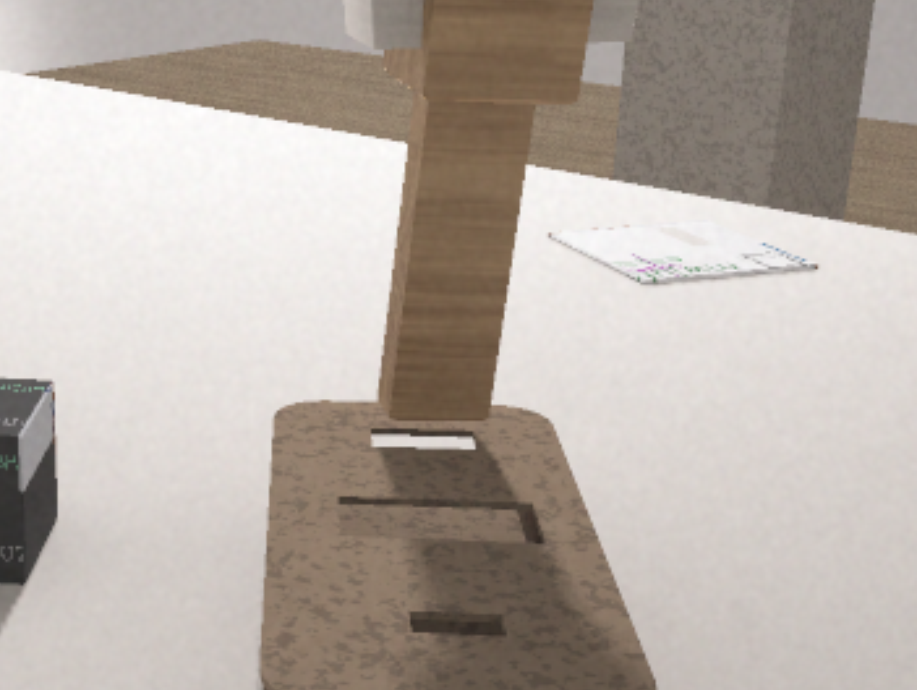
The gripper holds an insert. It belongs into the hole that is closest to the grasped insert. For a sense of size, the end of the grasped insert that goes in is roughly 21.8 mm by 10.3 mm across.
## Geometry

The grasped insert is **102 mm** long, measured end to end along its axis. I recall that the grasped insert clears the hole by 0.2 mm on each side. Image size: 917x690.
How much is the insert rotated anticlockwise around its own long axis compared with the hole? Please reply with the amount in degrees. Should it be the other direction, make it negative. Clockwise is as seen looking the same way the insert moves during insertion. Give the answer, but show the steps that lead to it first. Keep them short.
Across its tip, its midline runs from (387,412) to (475,414)
Matched to the hole, that would run from (386,409) to (477,417)
So it's rolled about 12° anticlockwise
Answer: +12
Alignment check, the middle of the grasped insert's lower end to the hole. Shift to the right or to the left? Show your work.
Tip at (431,413), hole at (423,438)
Gap along the axis ≈ 5.2 mm
Pushed straight in, it lands at (430,436)
Its miss has a component of 6.9 px to the right
Scale that way ≈ 4.72 px/mm
Offset = 6.9 / 4.72 = 1.5 mm
Answer: Left
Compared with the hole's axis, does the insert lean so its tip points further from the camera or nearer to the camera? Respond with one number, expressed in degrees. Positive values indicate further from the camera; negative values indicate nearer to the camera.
+1
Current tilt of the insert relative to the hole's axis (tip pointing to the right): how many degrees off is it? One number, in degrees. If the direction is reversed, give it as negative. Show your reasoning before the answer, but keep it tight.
Tip at (431,413)
50 mm back along its center line: (462,187)
If it were straight, that would be at (443,185)
The difference has a component of 18.2 px to the right
At about 5.0 px/mm, that's 18.2 / 5.0 = 3.6 mm
Its rear end leans asin(3.6 / 50) = 4° that way, so its tip points to the left
Answer: -4
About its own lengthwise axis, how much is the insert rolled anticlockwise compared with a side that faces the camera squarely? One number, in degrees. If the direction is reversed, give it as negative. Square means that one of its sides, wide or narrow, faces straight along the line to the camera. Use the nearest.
+19
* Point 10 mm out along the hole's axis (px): (425,395)
